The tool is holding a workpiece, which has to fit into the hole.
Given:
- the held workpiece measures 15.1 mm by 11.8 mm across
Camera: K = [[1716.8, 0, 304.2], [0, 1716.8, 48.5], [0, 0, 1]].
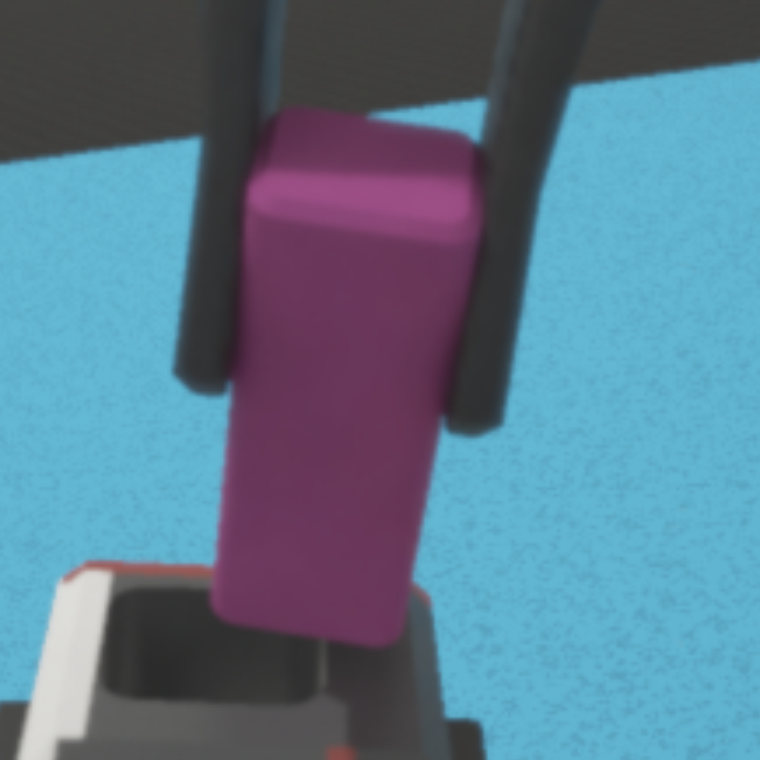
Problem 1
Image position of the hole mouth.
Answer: [212, 642]
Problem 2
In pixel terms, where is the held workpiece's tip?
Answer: [311, 580]
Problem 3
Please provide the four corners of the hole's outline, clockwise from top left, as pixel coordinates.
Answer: [109, 584], [323, 593], [326, 708], [89, 698]
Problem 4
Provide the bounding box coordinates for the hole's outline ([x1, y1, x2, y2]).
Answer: [89, 584, 326, 708]
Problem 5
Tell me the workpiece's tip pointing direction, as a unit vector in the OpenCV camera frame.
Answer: [-0.09, 0.82, 0.56]
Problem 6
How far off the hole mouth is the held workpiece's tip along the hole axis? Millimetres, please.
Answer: 2.4 mm
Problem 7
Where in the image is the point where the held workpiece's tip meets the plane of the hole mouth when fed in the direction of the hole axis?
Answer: [310, 606]
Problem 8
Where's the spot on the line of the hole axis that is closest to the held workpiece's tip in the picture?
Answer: [214, 616]
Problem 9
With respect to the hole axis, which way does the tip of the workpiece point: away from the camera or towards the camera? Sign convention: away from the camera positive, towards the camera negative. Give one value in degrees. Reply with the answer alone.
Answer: +17
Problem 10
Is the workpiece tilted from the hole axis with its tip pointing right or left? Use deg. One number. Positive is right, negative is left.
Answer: -2
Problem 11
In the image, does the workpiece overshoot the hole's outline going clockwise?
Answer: Yes.
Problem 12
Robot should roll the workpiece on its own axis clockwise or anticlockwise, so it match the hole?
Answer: anticlockwise
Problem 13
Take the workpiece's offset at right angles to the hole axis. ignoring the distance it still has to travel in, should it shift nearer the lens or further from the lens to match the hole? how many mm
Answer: nearer the lens, 5.2 mm
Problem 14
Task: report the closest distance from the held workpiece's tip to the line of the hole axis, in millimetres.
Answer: 9.1 mm
